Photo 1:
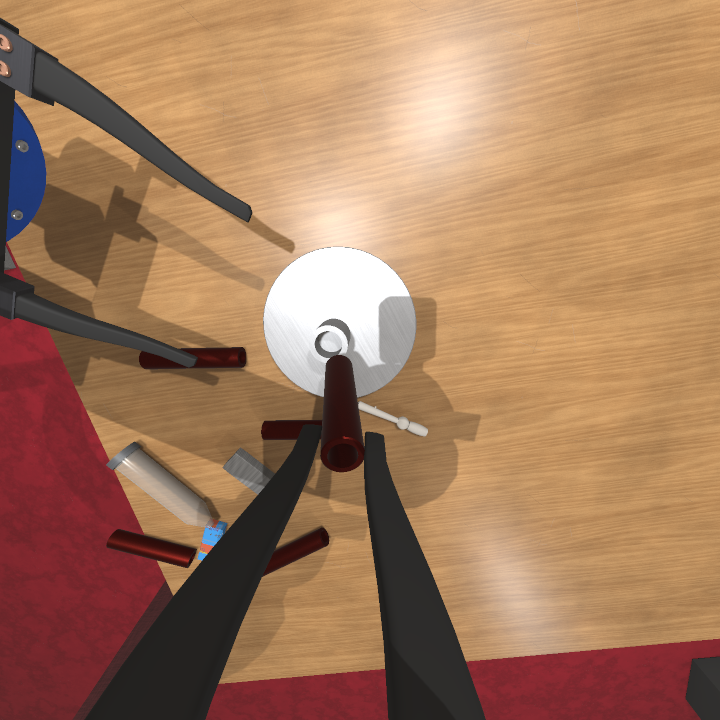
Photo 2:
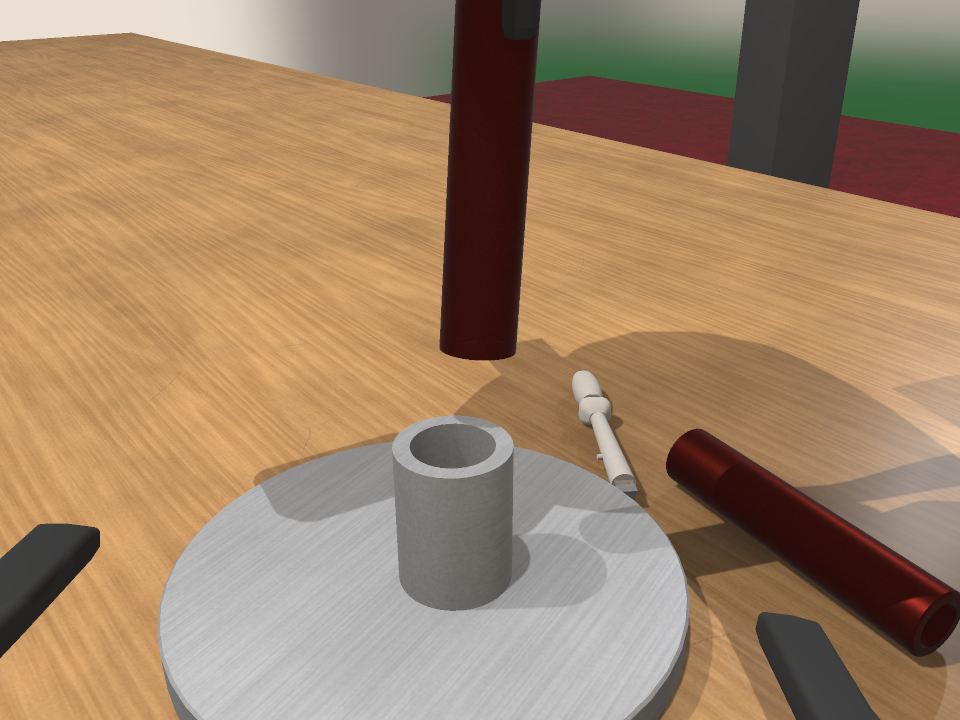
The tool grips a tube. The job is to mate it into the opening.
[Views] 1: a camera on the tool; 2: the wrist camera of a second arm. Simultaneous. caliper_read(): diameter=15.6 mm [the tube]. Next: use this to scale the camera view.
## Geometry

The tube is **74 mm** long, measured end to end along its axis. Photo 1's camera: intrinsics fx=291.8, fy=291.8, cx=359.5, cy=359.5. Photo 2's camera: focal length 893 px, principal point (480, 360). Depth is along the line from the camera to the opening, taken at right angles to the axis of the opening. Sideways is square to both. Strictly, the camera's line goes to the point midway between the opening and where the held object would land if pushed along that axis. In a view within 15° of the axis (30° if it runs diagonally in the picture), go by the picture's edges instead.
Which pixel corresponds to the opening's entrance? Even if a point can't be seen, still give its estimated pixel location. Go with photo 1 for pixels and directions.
(328, 344)
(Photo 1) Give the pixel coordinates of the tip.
(339, 367)
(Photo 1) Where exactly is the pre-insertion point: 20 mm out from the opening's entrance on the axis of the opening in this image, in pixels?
(323, 352)
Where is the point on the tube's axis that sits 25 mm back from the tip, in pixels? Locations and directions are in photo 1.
(339, 388)
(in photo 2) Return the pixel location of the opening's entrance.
(452, 445)
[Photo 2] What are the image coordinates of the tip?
(477, 349)
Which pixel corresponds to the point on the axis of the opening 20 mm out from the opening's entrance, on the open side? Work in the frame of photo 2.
(450, 353)
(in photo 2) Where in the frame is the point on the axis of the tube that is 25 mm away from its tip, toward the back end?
(484, 226)
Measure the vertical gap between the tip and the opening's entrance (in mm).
15.5 mm
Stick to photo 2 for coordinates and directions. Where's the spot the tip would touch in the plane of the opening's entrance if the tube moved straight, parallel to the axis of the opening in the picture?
(478, 416)
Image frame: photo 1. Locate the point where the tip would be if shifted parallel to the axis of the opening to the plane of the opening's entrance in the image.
(341, 360)
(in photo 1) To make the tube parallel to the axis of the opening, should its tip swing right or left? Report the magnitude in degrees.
Right, 9°
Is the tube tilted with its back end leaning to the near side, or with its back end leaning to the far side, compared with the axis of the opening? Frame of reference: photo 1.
Far side
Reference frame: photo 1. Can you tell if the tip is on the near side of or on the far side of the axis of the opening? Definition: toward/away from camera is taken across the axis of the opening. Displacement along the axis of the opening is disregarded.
Far side
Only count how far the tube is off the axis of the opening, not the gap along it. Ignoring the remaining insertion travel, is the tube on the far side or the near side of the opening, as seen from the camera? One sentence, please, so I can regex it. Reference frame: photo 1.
It is on the far side.
